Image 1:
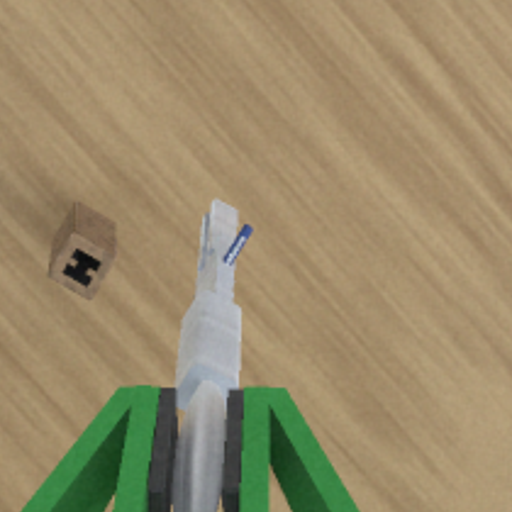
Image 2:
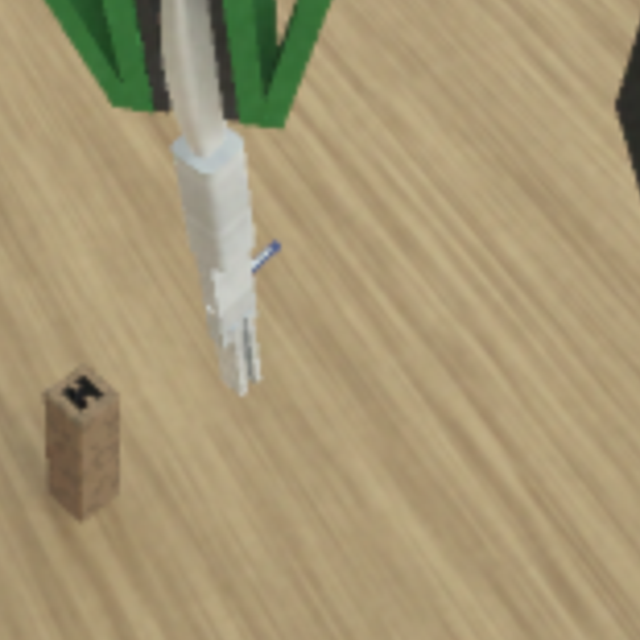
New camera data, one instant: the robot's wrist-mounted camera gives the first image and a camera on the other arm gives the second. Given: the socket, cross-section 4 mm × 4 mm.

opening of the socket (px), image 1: (81, 267)
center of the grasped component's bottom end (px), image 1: (220, 214)
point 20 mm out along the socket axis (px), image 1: (78, 306)
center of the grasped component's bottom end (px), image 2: (241, 380)
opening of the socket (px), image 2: (82, 393)
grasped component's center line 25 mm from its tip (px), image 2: (226, 274)
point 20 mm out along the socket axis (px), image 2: (81, 288)
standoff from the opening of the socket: 0.5 mm
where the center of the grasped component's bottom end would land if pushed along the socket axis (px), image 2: (241, 382)
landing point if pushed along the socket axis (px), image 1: (219, 213)

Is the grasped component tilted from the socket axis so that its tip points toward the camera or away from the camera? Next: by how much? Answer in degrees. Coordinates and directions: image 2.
away, 9°

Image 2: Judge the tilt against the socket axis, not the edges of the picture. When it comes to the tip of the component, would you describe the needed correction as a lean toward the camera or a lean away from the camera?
Toward

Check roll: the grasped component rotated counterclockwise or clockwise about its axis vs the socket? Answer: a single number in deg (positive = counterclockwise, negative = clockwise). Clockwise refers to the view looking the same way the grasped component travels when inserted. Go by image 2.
2

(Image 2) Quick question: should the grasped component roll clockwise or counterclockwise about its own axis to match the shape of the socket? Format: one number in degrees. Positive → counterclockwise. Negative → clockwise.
-2

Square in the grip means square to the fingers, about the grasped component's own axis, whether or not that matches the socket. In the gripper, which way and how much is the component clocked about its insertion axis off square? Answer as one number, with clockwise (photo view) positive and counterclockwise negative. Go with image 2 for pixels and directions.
30°

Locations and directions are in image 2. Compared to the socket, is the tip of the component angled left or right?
Right.

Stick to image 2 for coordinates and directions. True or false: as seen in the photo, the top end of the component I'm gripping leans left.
True

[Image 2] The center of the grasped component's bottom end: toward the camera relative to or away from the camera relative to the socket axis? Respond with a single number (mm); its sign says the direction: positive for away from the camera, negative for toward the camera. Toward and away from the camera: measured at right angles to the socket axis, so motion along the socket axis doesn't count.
2.9

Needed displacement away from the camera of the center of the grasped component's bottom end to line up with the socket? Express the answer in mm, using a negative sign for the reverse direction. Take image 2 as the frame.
-2.9

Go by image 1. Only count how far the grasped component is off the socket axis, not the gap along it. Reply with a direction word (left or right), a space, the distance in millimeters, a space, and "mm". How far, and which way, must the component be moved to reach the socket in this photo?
left 18.6 mm

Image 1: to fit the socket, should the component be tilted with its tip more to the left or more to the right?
left
